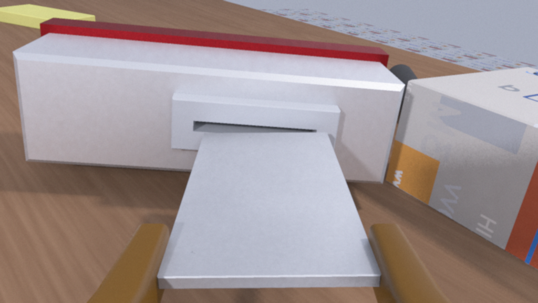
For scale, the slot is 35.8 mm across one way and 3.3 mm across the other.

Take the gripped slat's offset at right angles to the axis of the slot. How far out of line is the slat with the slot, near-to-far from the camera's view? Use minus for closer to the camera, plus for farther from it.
+1 mm
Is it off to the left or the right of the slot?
right
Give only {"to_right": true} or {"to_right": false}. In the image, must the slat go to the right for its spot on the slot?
{"to_right": false}
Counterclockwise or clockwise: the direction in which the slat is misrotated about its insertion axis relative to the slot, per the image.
counterclockwise
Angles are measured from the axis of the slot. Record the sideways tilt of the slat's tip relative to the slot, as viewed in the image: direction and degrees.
Right, 2°
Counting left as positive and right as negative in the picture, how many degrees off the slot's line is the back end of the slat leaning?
2°
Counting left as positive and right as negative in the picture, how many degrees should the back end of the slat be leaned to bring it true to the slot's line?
-2°
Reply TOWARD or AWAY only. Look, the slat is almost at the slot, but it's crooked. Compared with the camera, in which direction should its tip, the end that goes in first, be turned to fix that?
TOWARD
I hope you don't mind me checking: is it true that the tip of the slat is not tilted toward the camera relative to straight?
Yes
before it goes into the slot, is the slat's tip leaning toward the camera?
no
